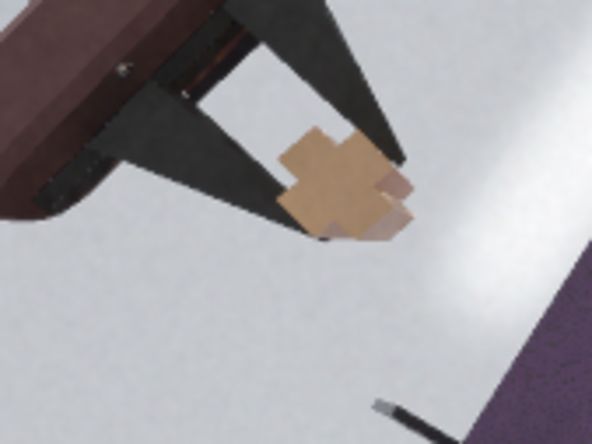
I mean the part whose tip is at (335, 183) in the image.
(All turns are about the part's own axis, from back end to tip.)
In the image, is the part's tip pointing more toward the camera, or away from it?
toward
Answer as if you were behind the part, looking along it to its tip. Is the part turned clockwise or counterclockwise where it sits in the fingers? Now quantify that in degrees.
5° counterclockwise
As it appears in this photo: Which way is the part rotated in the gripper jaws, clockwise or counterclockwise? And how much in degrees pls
5° clockwise
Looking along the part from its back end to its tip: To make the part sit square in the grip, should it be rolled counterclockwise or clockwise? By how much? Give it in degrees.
5° clockwise
